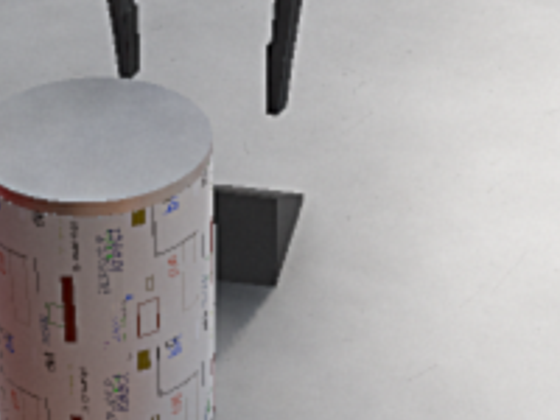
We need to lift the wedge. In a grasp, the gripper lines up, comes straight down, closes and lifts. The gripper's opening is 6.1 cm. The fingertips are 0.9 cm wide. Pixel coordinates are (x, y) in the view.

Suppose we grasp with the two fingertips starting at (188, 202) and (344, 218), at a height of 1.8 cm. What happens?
It's held firmly, and lifts cleanly.
